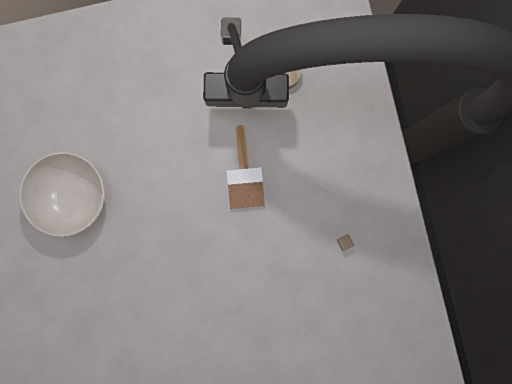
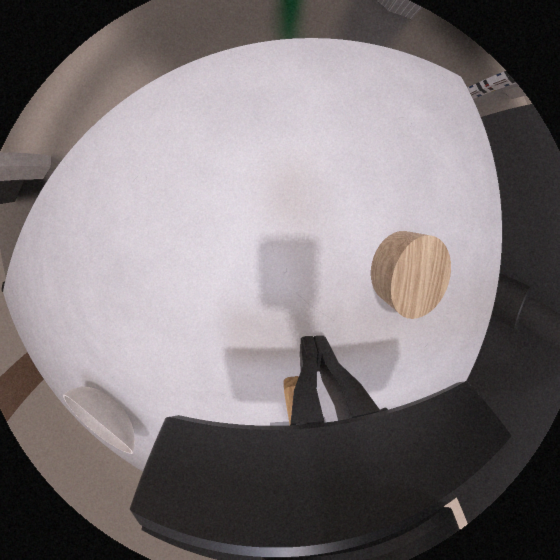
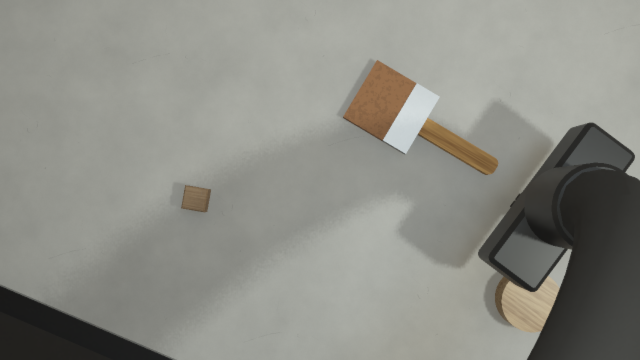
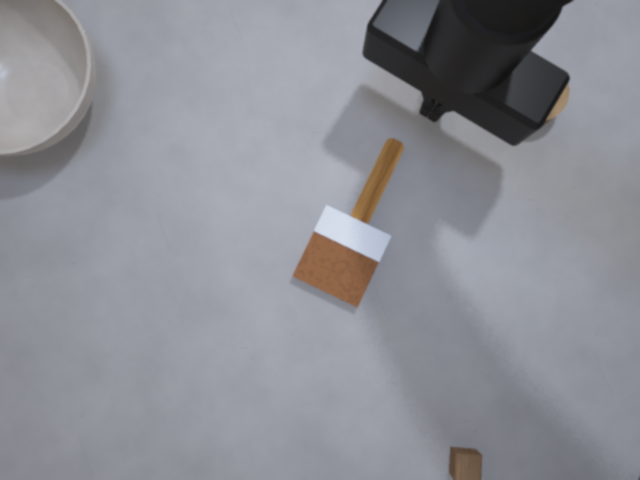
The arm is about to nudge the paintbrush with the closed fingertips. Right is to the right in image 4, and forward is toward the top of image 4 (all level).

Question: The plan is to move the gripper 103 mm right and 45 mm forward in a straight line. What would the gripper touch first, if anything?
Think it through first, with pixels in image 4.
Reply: Path of the gripper's tip: (432, 109) to (541, 63)
Height above the table: 9 mm to 9 mm
After 56 mm, a finger hits the cylinder at (507, 77).
Answer: The cylinder
